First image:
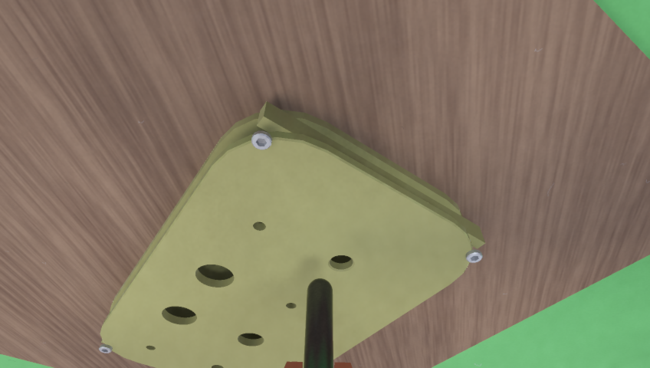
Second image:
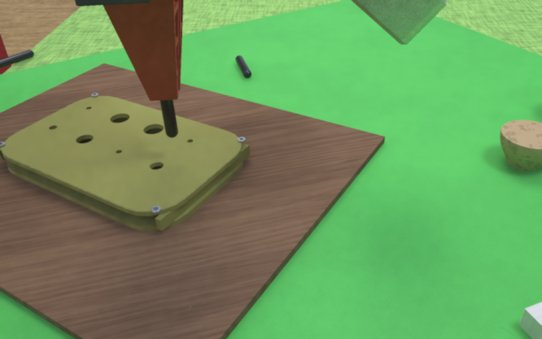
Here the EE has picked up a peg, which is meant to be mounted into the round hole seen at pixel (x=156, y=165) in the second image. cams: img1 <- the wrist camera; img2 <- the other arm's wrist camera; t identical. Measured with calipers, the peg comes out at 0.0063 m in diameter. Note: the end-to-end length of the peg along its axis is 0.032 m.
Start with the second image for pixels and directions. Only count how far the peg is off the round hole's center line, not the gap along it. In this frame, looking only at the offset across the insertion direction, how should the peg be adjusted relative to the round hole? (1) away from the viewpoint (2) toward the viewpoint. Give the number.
2

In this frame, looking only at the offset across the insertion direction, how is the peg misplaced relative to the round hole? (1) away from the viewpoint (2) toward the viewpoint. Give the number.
1

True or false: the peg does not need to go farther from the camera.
True

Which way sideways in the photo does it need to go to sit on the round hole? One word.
left

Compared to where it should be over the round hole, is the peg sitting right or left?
right

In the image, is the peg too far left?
No
